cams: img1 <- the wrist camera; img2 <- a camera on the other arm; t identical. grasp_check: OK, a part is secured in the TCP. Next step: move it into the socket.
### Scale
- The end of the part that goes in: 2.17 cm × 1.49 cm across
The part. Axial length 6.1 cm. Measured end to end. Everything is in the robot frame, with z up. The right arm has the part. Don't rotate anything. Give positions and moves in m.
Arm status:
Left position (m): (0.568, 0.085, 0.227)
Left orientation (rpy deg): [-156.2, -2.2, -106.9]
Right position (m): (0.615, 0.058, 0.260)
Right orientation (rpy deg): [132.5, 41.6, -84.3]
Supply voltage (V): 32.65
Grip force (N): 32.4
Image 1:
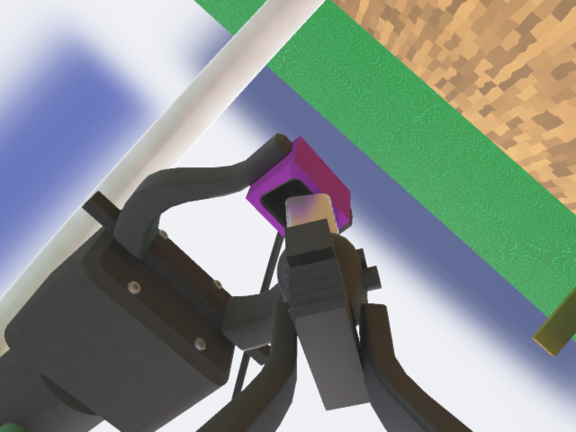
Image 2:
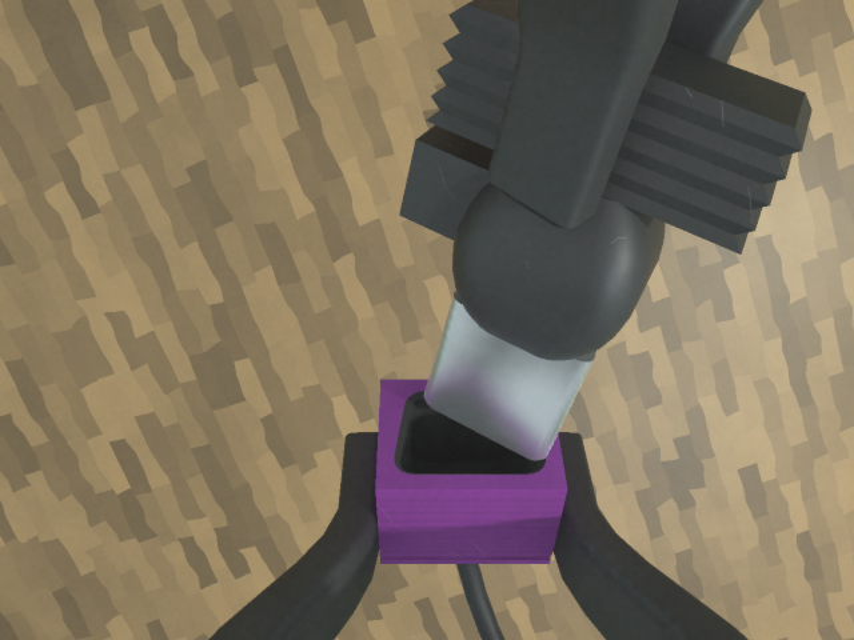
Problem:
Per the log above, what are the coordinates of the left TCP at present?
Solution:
(0.568, 0.085, 0.227)
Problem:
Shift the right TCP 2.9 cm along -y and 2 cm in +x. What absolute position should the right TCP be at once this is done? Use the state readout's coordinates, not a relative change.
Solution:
(0.635, 0.029, 0.260)
